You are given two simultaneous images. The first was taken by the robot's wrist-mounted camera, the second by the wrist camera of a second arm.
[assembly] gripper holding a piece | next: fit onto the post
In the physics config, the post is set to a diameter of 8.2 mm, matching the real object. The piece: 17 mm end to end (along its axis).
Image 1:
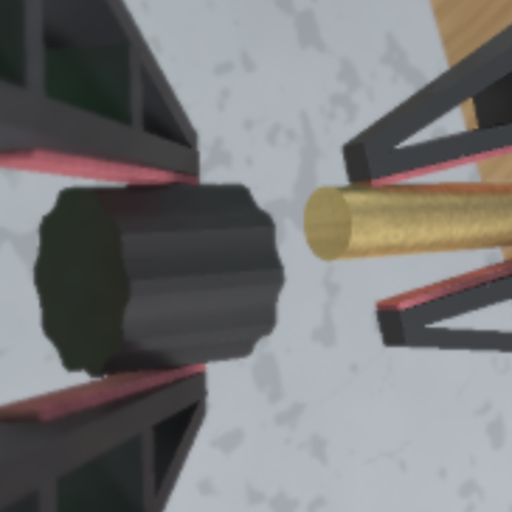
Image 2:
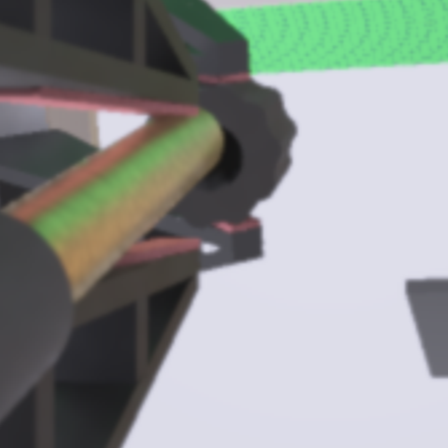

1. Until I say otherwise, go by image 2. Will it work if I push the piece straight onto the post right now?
Not yet. Move the piece 4 mm toward the top of the picture. Then slide it straight on.
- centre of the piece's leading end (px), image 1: (229, 269)
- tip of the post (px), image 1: (327, 223)
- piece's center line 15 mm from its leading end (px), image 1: (99, 280)
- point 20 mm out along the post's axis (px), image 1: (171, 232)
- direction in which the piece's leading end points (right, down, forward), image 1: [0.77, -0.04, 0.64]
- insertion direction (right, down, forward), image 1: [0.77, -0.04, 0.64]
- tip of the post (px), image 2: (186, 141)
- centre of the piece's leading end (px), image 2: (209, 157)
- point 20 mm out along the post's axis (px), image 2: (217, 116)
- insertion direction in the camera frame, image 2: [-0.09, 0.13, -0.99]
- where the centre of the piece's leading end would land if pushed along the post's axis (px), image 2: (187, 177)
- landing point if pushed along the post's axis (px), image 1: (330, 261)
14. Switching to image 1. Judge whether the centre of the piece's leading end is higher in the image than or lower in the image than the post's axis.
lower
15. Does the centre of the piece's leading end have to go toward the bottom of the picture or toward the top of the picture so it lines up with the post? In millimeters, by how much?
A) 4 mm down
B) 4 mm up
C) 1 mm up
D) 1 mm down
B
